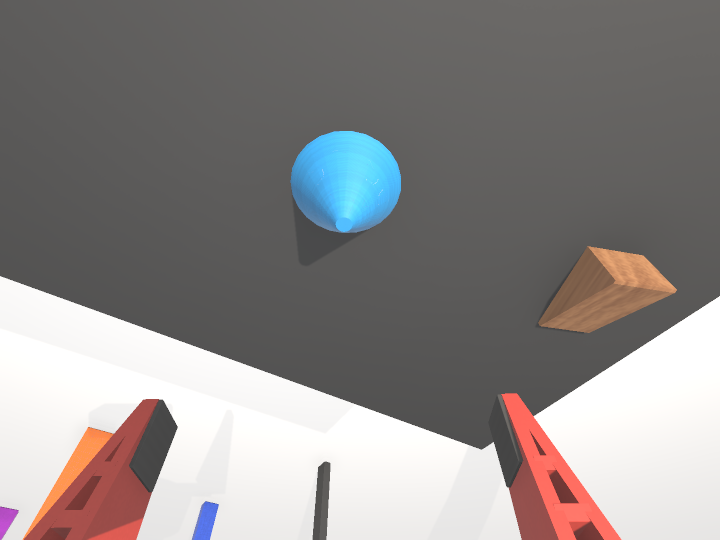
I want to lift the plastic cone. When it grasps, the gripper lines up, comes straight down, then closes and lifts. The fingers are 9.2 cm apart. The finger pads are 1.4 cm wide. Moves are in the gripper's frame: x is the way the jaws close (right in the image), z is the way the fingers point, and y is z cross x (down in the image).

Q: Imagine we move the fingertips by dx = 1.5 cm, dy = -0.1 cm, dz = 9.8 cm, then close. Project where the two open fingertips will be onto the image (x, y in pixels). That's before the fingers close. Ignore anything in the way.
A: [277, 229] and [469, 226]

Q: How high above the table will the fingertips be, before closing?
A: 1.6 cm

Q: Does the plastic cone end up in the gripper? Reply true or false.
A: false

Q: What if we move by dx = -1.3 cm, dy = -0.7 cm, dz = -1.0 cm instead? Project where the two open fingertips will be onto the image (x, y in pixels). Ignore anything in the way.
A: [97, 432] and [454, 426]

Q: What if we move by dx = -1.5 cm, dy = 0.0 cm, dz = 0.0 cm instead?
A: [121, 412] and [440, 407]
